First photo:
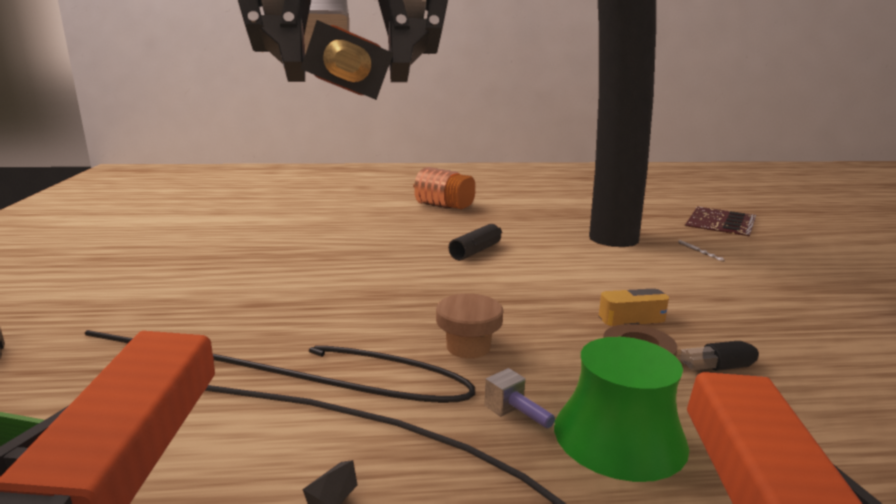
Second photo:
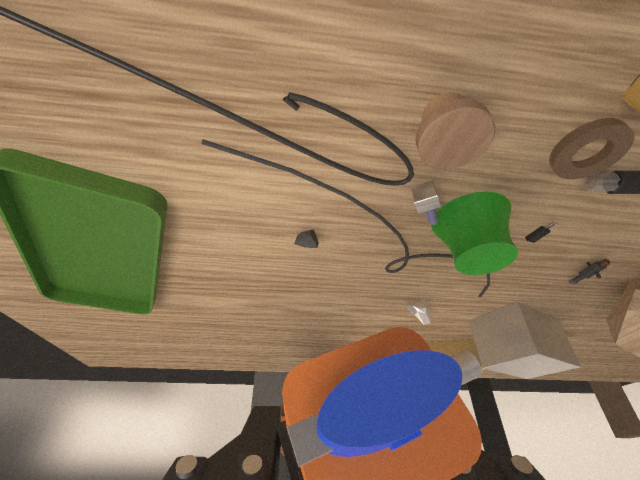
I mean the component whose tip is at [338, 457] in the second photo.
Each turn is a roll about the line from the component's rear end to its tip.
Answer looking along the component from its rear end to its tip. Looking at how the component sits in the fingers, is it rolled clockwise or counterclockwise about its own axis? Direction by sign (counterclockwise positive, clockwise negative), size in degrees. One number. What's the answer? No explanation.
21.9
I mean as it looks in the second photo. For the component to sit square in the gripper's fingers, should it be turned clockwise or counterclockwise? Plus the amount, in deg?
clockwise, 21.9°
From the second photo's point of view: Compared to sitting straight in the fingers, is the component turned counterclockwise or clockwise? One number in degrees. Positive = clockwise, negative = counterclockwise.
-21.9
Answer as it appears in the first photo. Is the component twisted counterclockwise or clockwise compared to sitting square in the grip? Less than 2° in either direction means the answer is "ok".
clockwise
